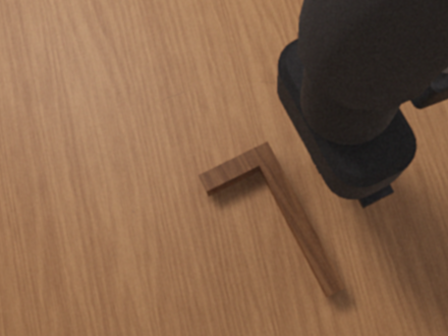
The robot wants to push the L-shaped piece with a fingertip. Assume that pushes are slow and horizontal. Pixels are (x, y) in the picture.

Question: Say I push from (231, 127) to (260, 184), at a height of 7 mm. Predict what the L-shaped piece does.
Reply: It slides along with almost no turn.
